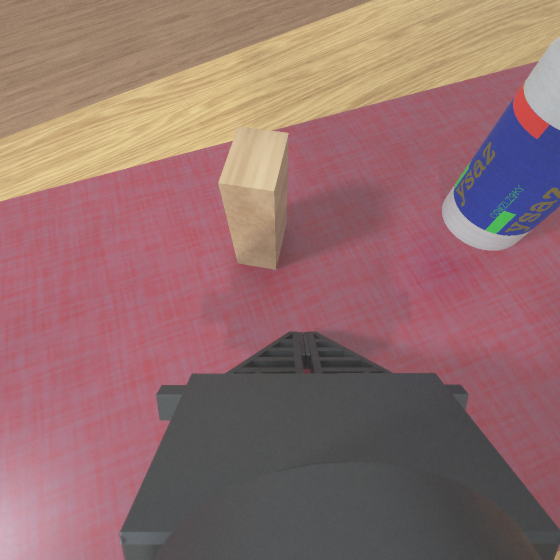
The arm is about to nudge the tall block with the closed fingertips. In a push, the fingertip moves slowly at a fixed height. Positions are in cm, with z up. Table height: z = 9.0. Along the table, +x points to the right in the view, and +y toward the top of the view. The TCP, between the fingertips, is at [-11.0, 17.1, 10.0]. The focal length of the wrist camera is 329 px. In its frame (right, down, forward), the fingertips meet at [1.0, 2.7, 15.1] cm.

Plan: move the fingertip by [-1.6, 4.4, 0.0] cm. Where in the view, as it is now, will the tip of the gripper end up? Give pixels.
[269, 254]

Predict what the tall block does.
It slides along with almost no turn.

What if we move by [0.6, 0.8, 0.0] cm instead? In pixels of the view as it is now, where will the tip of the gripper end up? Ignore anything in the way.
[315, 322]

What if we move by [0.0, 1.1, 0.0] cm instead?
[301, 315]

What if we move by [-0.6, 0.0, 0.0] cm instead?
[290, 338]
